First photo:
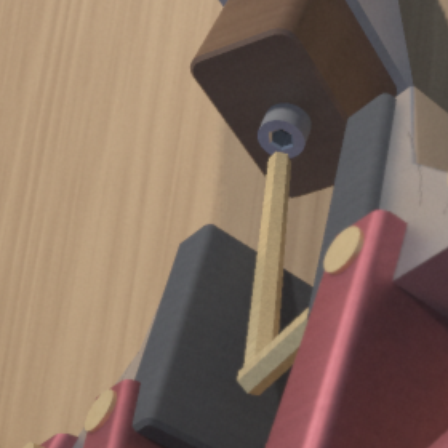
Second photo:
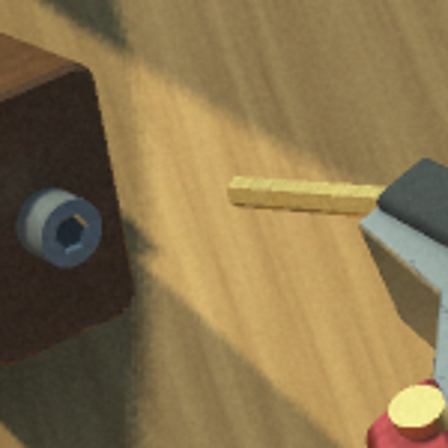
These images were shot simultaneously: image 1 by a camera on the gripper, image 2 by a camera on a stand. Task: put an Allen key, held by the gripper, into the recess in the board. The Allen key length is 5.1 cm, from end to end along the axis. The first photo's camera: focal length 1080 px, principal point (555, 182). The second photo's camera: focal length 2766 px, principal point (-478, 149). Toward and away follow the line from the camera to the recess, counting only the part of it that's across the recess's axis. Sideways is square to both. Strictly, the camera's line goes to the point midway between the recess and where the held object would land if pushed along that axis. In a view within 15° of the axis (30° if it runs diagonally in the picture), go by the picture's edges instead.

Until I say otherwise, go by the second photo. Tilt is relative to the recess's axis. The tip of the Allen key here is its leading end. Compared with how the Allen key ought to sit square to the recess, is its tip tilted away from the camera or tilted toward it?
Toward it

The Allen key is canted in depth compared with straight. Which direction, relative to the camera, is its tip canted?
Toward the camera

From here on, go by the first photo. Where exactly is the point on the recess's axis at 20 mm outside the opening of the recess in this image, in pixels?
(246, 221)

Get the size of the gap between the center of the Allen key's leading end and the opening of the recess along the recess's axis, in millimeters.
18

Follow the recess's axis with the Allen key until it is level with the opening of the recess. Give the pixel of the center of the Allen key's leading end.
(308, 90)

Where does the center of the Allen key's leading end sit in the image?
(280, 160)

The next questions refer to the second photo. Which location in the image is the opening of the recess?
(71, 233)

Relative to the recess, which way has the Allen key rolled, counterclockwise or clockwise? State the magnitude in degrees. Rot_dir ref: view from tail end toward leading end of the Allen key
18.4° counterclockwise

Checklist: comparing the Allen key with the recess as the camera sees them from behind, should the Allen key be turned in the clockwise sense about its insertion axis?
Yes

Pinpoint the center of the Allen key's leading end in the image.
(235, 191)

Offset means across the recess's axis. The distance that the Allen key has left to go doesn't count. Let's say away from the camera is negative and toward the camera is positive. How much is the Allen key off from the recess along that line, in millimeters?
-2 mm

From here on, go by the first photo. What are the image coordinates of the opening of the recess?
(281, 139)

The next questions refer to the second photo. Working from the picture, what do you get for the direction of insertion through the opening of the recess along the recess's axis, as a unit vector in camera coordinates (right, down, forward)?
[-0.38, -0.25, 0.89]

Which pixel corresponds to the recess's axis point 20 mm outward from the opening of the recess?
(186, 290)

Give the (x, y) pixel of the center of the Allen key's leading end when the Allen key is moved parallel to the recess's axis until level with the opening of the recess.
(131, 147)

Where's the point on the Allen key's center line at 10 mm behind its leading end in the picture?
(319, 197)

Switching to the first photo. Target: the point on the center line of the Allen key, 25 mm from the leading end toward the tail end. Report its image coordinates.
(271, 250)
